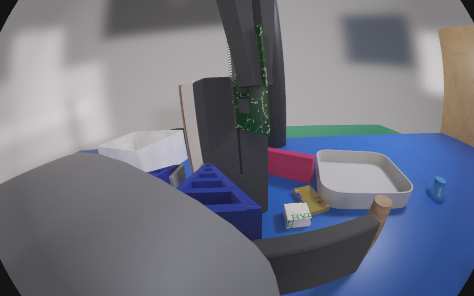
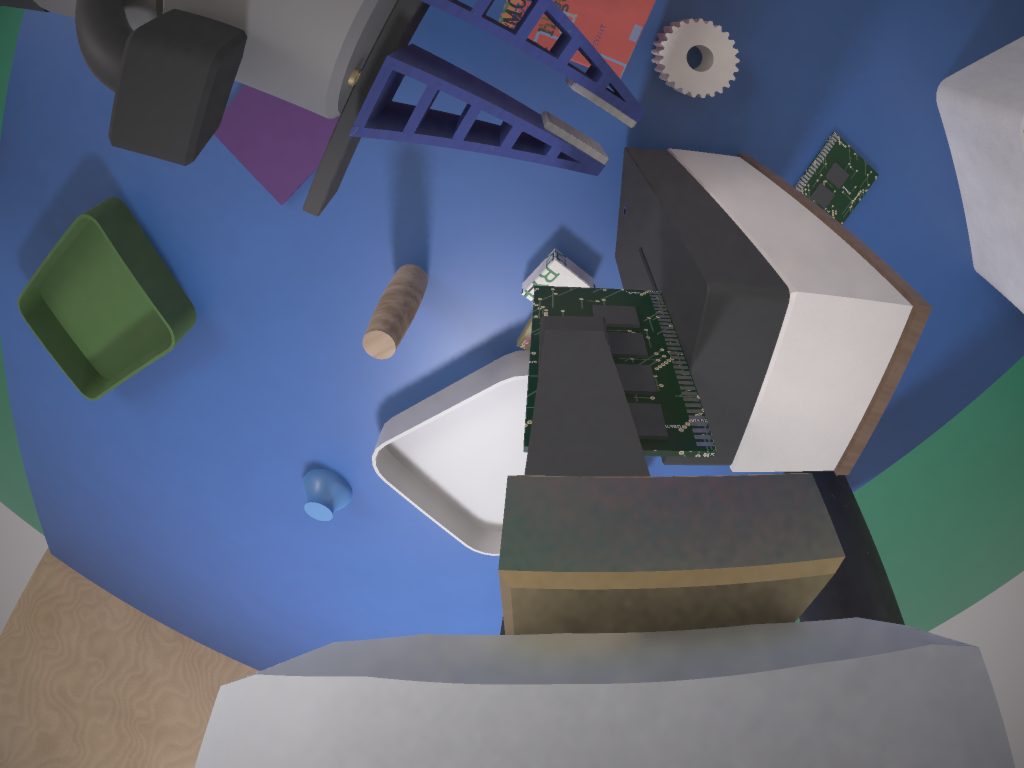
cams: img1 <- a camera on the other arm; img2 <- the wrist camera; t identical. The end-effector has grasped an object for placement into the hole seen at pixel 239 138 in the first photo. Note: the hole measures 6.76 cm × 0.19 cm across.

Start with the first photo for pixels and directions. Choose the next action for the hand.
Shift the object 41.4 mm down in the image and 12.2 mm away from the camera. Then guide it straight in.
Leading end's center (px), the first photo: (231, 84)
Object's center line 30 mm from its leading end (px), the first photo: (256, 80)
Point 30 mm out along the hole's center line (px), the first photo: (263, 146)
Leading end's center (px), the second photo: (684, 356)
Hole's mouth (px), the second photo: (654, 287)
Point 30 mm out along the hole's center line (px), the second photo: (561, 282)
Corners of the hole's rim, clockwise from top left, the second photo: (639, 244), (675, 341), (674, 347), (639, 249)
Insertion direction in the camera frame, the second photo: [1.00, 0.04, -0.06]
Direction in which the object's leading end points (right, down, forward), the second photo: [1.00, 0.04, -0.06]
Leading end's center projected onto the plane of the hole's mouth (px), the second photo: (684, 356)
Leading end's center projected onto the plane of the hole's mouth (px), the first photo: (231, 84)

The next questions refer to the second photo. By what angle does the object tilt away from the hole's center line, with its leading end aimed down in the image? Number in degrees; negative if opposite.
0.0

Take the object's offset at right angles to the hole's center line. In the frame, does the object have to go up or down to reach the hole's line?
It has to go up in the frame.

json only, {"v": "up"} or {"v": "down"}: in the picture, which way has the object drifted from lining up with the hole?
{"v": "down"}
